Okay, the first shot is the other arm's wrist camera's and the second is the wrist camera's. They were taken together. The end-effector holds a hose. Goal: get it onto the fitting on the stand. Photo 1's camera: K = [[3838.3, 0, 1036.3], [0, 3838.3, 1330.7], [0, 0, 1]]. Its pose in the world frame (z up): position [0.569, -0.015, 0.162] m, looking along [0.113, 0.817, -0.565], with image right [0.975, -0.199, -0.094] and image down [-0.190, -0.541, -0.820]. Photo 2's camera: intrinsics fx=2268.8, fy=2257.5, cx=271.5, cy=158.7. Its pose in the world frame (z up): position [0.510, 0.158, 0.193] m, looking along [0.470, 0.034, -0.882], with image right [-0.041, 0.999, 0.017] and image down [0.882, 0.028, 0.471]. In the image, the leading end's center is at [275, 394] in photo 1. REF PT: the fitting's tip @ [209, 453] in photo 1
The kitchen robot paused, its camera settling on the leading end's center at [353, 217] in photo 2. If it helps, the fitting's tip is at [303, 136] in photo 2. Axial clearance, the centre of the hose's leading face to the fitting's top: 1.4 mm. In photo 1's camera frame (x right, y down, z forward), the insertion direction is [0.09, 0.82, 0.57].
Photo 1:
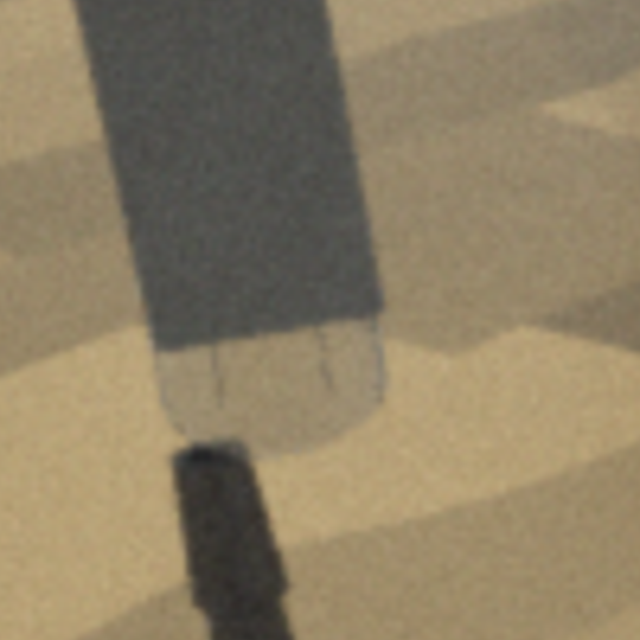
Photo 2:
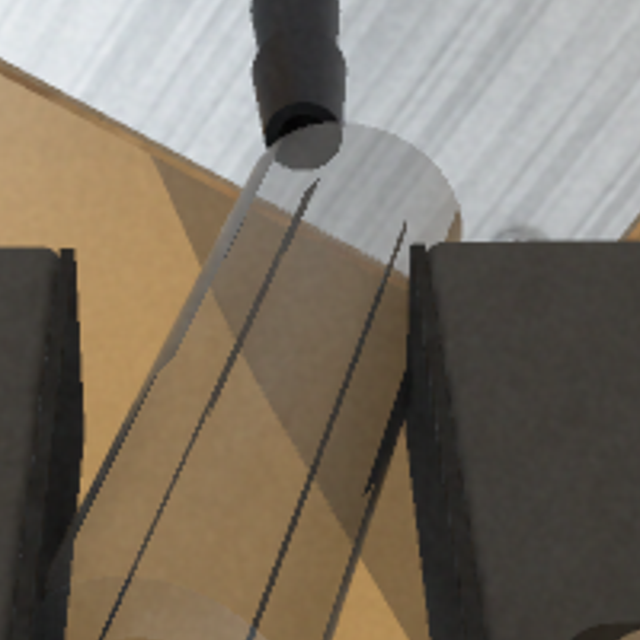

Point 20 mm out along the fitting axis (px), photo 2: [318, 368]
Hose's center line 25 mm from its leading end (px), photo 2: [218, 541]
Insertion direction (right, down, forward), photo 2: [-0.02, -0.47, 0.88]
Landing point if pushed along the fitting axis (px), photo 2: [351, 203]
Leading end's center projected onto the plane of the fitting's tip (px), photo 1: [282, 422]
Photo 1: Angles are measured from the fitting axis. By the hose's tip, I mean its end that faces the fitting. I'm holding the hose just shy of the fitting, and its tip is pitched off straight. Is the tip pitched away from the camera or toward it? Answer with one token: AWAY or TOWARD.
AWAY
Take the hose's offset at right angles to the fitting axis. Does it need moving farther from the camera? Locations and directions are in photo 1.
No.
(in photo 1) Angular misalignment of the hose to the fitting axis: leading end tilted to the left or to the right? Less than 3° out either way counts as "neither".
neither
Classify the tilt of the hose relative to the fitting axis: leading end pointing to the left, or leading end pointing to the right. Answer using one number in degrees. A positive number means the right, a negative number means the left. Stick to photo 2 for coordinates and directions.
14.8
